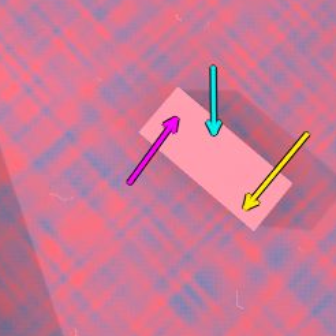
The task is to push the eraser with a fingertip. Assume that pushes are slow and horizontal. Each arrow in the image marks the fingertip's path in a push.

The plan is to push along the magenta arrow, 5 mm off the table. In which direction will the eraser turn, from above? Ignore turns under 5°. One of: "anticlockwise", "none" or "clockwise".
clockwise
